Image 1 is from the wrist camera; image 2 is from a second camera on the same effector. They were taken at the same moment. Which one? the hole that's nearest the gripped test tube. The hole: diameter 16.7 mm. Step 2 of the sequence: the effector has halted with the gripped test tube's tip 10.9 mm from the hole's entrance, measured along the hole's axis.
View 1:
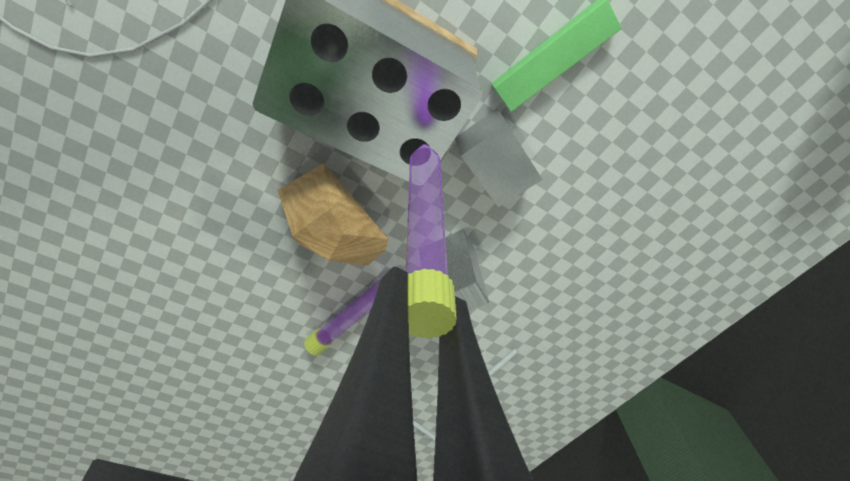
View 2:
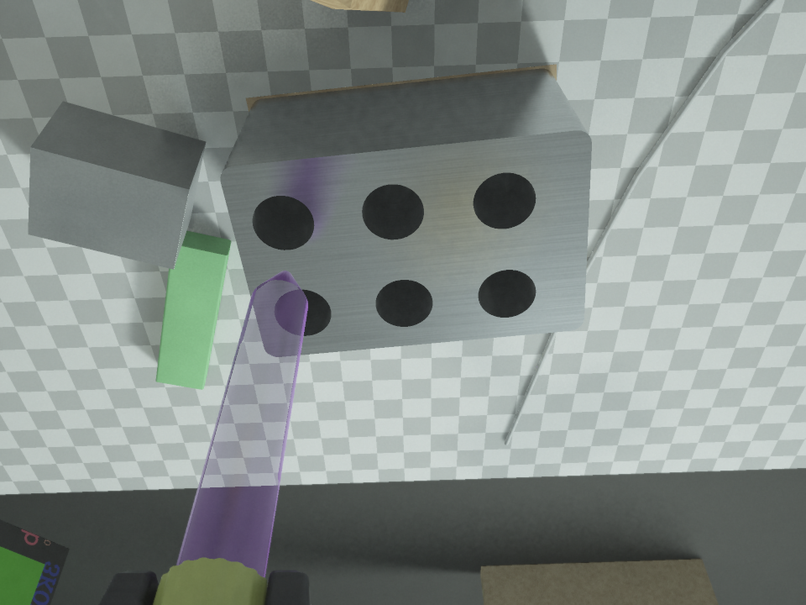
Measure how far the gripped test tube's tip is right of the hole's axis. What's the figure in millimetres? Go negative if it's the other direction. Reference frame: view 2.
3.7

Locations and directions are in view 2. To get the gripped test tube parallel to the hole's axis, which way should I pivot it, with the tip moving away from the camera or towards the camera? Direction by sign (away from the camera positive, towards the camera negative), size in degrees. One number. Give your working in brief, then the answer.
If it were straight, the gripped test tube would be seen about 33° from end-on
It's seen about 33° from end-on
Its tail end leans 33 - 33 = 0°
=> 0

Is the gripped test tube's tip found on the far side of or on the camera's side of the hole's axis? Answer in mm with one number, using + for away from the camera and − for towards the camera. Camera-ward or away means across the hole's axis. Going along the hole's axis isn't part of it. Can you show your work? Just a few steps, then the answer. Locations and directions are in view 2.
View 2: tip at (285, 276), hole at (283, 223)
View 1: tip at (424, 147), hole at (415, 152)
Let g be the gap along the axis, d the offset away from view 2's camera, and s the offset to the right in view 2
s ≈ 3.7 mm
In view 2 it looks 13.4 mm out along the axis: 0.49 g + 0.87 d - 0.02 s = 13.4
In view 1 it looks -2.3 mm out along the axis: 0.5 g - 0.56 d - 0.66 s = -2.3
Solving: g = 10.8 mm, d = 9.4 mm
=> 9.4

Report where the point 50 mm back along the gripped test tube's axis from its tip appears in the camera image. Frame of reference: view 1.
(425, 208)

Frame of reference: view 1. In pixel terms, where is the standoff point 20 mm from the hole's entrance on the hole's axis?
(414, 172)

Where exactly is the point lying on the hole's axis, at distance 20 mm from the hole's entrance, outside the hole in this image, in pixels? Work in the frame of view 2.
(273, 262)

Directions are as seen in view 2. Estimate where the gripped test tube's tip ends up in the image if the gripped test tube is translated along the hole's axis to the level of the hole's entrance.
(289, 255)

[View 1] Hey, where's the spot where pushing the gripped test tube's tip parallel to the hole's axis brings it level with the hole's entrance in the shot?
(424, 137)
